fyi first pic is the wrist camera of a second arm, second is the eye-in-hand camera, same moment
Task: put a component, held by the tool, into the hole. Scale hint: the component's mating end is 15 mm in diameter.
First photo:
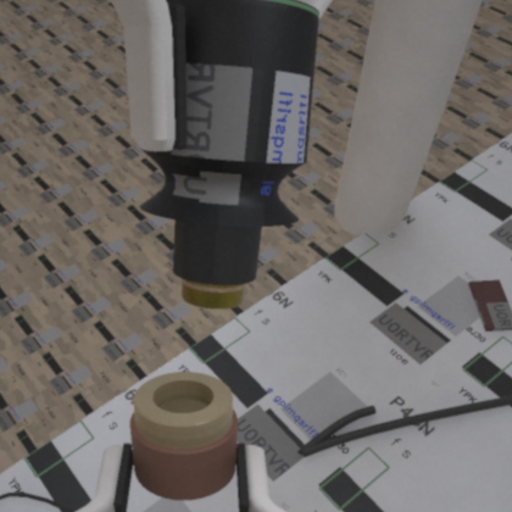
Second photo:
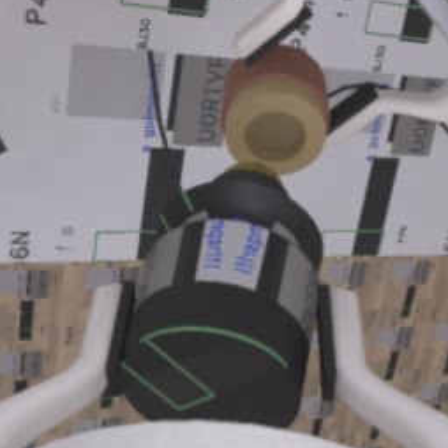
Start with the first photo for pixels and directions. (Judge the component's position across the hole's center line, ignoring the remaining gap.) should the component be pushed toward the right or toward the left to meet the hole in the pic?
toward the left
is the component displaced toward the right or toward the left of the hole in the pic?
toward the right
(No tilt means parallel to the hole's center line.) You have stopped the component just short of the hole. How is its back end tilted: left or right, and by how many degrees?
Right, 4°
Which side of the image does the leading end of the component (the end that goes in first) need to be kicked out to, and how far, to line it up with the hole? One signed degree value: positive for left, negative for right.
-4°
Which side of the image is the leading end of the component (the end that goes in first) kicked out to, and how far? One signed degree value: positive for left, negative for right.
4°
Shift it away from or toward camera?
Toward
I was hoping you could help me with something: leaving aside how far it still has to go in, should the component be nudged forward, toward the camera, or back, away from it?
forward
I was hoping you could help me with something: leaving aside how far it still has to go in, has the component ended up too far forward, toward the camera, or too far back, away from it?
back
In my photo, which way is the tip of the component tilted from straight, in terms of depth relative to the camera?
Toward the camera
